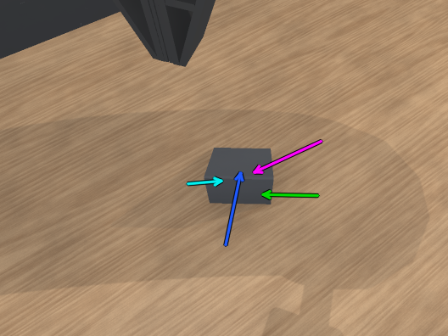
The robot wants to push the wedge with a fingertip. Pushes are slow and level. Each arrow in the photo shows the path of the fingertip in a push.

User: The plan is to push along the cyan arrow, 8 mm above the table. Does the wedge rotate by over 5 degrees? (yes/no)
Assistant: no
